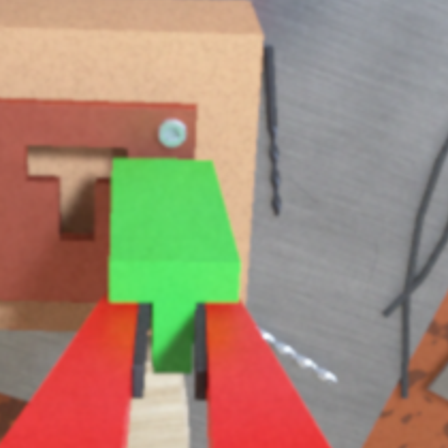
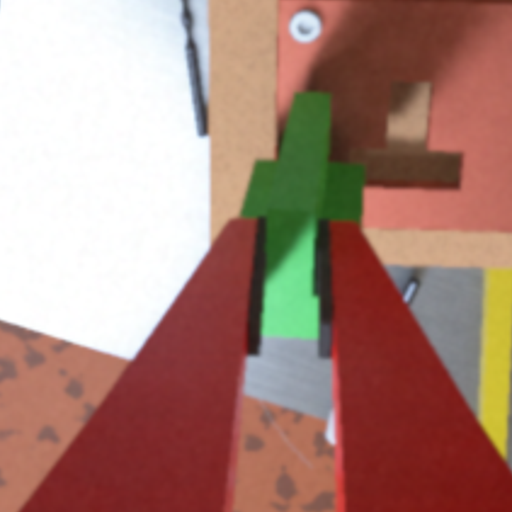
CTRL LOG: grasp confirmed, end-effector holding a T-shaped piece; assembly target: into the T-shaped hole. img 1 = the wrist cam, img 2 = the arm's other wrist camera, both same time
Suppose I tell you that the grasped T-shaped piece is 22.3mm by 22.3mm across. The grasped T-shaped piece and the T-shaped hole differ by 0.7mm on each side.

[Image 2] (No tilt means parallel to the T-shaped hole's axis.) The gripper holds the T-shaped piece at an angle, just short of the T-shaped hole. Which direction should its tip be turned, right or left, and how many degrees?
Left, 3.6 degrees
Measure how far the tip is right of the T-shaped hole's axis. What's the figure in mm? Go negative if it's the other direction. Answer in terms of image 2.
-19.8
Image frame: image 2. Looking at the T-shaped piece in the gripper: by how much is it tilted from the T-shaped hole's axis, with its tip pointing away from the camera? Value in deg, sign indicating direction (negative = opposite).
0.6
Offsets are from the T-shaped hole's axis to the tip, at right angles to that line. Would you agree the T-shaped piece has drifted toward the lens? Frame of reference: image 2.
Yes
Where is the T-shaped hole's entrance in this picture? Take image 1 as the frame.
(76, 194)
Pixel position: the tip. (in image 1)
(161, 205)
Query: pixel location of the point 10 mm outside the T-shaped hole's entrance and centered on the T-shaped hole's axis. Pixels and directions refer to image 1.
(71, 210)
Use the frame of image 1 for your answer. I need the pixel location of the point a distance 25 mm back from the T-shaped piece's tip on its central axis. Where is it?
(166, 251)
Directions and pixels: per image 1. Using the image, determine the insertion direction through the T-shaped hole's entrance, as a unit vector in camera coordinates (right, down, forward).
[0.02, -0.40, 0.92]
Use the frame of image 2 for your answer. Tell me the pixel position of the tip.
(310, 145)
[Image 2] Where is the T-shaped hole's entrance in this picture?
(408, 136)
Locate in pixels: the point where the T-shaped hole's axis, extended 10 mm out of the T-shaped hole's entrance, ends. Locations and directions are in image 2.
(412, 155)
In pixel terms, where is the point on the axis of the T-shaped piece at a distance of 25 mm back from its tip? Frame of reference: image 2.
(302, 196)
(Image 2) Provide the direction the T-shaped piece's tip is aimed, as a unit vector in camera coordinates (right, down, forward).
[0.08, -0.39, 0.92]
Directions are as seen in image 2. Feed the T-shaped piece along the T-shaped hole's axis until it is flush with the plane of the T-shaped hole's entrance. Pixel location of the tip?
(310, 134)
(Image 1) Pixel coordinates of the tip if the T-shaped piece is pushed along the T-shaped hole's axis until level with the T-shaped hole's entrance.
(162, 196)
